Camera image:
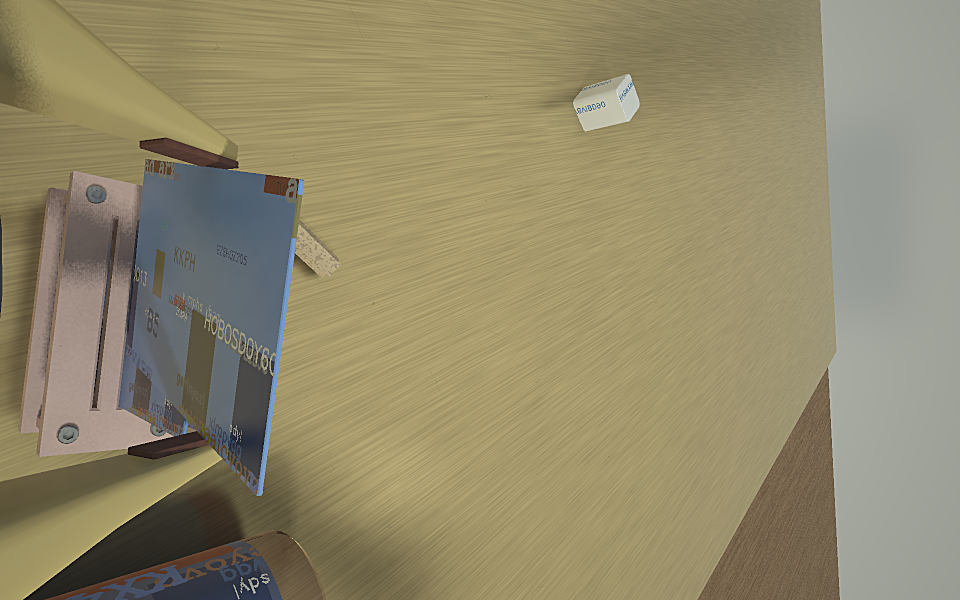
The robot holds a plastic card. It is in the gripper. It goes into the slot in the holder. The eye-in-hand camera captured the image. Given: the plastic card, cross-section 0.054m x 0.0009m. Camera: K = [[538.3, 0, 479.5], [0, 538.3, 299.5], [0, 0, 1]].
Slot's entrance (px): (106, 312)
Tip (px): (137, 258)
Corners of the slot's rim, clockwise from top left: (113, 221), (118, 222), (98, 404), (92, 404)
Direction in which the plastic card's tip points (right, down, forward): [-0.70, -0.21, 0.68]
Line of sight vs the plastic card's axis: 16 degrees
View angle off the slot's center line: 12 degrees

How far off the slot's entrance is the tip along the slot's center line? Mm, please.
Can't tell exactly from nearly end-on: about 2 to 21 mm. A look from the side would settle it.
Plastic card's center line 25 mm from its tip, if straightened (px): (167, 254)
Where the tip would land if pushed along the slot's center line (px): (123, 260)

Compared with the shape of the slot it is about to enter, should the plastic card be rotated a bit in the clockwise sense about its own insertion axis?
Yes

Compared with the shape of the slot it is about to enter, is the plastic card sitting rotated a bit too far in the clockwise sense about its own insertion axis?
No

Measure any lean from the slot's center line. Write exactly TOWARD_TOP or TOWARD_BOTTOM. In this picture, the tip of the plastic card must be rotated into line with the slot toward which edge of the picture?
TOWARD_BOTTOM

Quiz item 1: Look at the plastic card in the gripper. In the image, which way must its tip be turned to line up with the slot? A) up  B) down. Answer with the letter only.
B

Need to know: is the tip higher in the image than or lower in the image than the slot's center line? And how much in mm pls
14.8 mm higher

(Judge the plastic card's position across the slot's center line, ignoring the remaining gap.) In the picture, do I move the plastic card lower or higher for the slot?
Move it lower in the picture.

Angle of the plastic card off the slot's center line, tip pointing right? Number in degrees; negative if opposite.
+1
